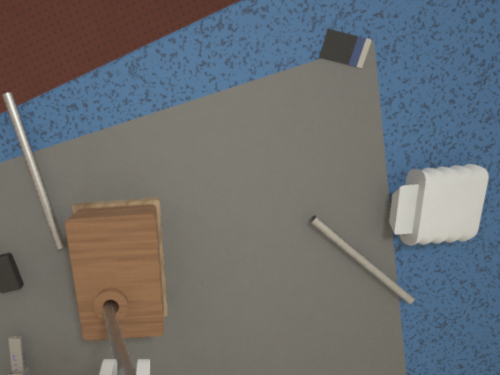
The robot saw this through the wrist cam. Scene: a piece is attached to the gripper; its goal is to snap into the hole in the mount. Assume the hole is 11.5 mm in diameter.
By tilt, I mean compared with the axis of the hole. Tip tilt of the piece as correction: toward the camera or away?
As correction, the tip should be tilted 15° toward the camera.
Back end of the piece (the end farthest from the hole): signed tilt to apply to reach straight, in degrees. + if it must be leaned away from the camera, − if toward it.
15°
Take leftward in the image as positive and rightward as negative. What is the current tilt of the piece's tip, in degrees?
8°
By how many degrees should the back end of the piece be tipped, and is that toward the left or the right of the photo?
8°, toward the left.
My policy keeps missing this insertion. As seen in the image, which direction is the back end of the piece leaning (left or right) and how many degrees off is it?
Right, 8 degrees
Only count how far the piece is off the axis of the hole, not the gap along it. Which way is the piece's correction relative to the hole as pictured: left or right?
Right
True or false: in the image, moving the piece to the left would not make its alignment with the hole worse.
False
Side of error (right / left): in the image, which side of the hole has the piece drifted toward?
Left
